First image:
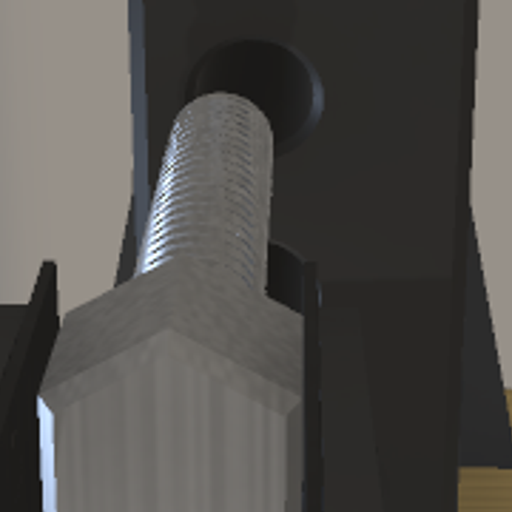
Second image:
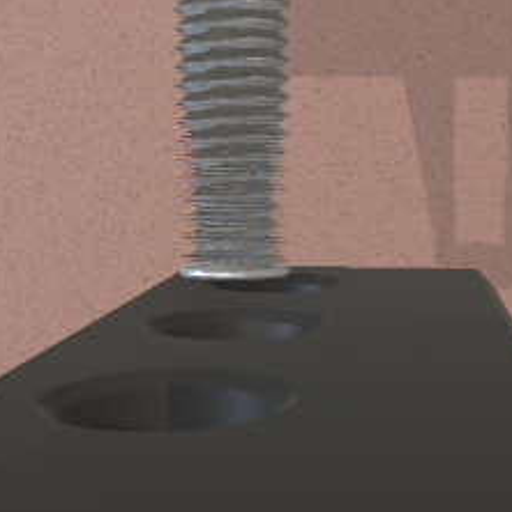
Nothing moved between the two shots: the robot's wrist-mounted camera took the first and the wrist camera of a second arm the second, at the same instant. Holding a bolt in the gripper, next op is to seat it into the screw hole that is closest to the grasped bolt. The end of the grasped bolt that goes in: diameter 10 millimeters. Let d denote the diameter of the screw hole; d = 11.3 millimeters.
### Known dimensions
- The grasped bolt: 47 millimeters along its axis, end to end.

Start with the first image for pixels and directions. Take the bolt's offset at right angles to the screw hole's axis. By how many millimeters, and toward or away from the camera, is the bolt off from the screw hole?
4.0 mm away from the camera.
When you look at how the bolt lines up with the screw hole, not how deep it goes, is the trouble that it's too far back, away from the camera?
Yes
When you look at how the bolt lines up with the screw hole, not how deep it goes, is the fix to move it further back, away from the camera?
No
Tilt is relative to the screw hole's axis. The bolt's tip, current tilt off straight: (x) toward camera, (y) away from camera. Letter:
y
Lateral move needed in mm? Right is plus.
2.7 mm
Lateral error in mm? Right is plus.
-2.7 mm
